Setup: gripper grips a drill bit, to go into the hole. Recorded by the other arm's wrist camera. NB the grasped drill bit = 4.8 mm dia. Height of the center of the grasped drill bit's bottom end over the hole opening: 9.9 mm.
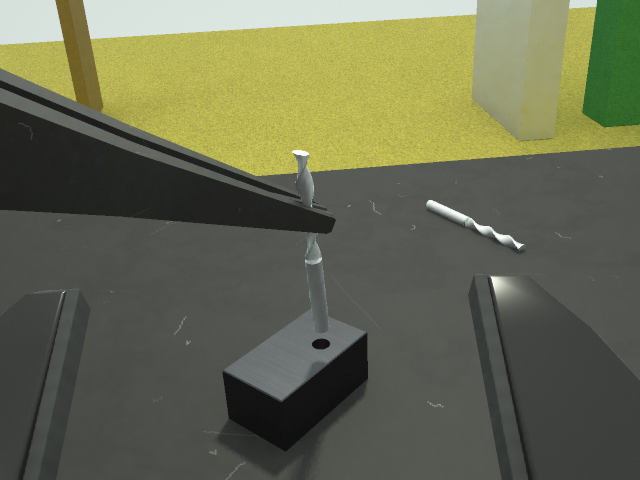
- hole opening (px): (321, 344)
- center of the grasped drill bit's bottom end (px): (321, 328)
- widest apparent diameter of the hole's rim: 18 px
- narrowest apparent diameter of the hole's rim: 11 px
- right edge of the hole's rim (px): (330, 343)
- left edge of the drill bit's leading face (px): (315, 329)
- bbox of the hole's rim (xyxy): [311, 338, 330, 349]
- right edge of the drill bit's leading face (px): (328, 328)
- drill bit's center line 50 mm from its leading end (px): (304, 188)
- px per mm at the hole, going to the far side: 1.9
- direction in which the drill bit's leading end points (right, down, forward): [0.09, 0.81, 0.58]
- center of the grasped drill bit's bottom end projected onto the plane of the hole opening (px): (323, 355)
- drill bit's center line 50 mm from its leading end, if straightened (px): (313, 175)
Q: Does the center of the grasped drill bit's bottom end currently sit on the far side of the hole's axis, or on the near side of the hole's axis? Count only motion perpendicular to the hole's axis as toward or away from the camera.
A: near side
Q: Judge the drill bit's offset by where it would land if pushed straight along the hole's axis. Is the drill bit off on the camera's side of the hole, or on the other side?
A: the camera's side
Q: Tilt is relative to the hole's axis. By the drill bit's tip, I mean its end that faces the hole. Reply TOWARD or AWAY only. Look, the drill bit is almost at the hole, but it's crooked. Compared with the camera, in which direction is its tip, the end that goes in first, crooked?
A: AWAY
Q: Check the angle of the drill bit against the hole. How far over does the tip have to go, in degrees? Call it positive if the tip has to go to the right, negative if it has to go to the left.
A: -3°
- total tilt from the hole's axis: 9 degrees
